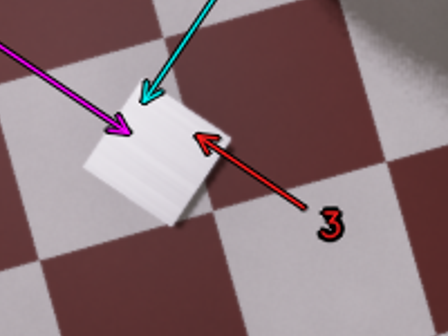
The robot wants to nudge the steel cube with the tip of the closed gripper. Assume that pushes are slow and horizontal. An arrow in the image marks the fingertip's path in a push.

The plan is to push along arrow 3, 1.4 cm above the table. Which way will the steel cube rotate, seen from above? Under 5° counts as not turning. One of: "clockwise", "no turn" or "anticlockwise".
anticlockwise
